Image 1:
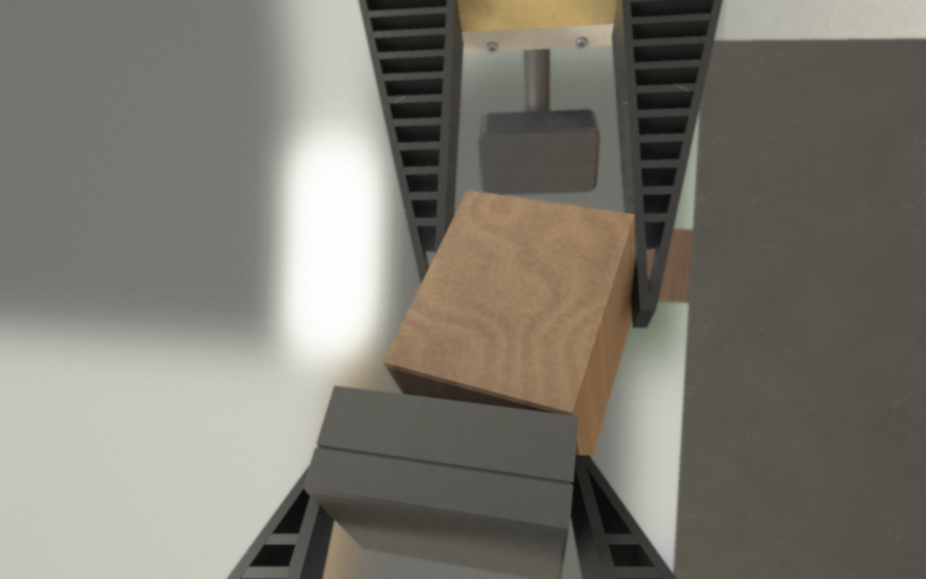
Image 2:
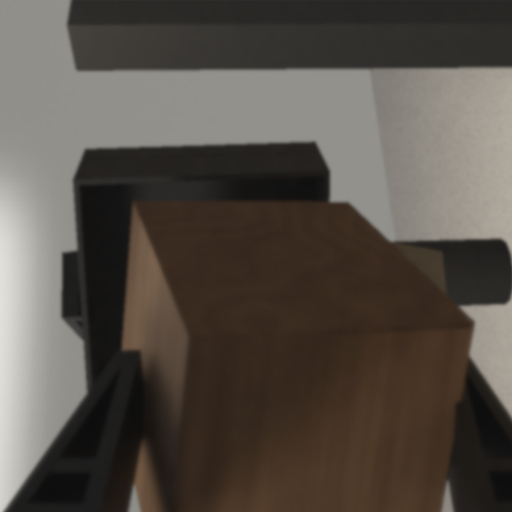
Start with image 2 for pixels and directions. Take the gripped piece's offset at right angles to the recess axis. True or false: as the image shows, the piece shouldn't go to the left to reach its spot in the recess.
False
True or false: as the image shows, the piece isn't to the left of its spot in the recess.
True
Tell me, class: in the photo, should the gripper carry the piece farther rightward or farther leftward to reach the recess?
It should carry it farther leftward.
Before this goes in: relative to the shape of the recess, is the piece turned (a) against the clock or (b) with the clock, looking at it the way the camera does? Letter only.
b
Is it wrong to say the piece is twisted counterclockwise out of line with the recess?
Yes
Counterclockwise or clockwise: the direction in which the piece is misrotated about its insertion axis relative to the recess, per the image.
clockwise
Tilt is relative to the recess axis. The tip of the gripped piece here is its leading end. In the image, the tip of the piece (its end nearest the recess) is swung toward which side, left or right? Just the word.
left
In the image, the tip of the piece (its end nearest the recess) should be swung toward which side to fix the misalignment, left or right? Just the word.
right
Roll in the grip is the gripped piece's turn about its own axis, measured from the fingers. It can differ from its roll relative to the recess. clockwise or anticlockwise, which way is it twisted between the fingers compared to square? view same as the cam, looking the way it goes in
clockwise
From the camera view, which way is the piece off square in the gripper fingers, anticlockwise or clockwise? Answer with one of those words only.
clockwise
